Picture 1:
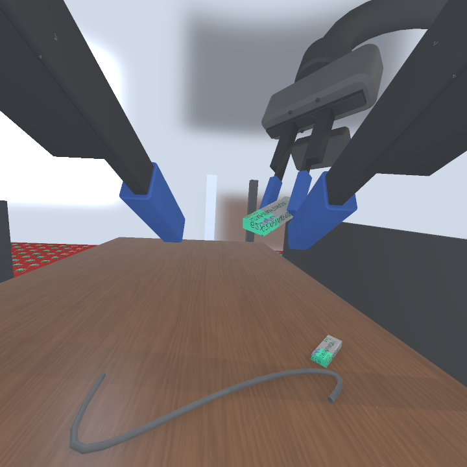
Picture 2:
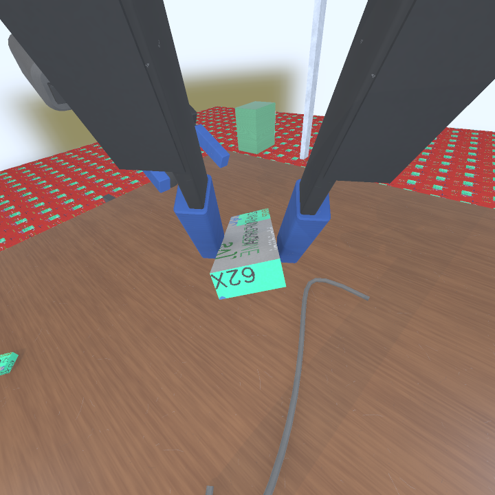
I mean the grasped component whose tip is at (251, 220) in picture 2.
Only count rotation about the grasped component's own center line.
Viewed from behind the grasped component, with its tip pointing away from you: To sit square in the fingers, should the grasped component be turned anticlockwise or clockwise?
Clockwise

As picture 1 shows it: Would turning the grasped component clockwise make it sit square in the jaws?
No

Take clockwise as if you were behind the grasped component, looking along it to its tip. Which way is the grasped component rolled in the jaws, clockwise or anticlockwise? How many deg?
Anticlockwise, 17 degrees

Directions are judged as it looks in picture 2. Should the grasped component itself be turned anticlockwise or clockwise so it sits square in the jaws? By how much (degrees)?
Clockwise, 17 degrees
